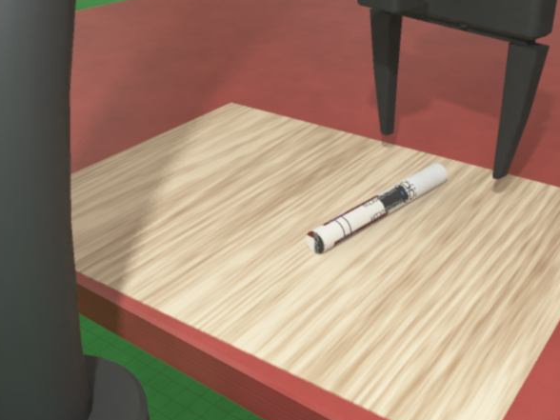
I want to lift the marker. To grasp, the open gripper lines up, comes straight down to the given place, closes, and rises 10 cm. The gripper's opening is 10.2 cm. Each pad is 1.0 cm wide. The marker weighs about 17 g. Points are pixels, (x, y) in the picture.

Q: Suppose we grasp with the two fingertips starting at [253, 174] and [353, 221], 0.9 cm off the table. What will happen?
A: A finger hits the marker on the way in.
